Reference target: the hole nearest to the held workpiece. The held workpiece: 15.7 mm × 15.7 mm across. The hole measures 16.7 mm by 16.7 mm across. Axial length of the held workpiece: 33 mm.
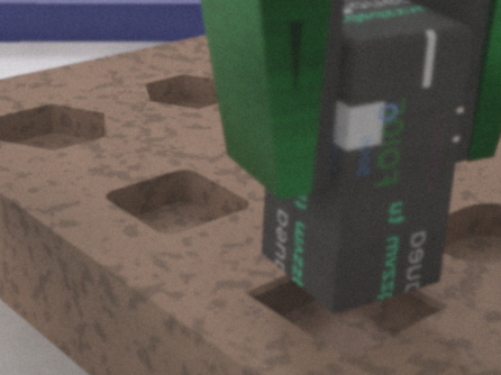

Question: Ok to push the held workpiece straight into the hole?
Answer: No. Twist the held workpiece 11° anticlockwise, as seen from its upper end. Then slide it straight in.

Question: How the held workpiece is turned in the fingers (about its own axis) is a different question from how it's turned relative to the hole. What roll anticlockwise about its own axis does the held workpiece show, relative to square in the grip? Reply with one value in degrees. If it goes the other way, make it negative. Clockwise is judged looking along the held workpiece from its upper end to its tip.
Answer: 3

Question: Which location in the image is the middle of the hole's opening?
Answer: [346, 299]

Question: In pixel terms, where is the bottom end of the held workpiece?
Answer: [348, 270]

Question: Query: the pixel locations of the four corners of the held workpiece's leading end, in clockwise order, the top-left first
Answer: [267, 257], [361, 233], [432, 284], [333, 314]

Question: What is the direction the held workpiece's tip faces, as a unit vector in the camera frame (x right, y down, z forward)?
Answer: [-0.05, 0.91, 0.41]

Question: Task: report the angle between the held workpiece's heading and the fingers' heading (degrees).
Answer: 0°

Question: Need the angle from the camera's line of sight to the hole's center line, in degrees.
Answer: 58°

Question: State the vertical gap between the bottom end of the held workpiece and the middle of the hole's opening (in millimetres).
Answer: 4.1 mm

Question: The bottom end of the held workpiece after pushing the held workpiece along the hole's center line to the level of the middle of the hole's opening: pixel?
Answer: [346, 299]

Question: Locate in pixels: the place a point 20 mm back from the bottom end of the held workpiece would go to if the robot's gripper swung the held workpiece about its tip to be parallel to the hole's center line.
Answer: [362, 120]

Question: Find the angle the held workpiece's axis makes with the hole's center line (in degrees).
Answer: 0°
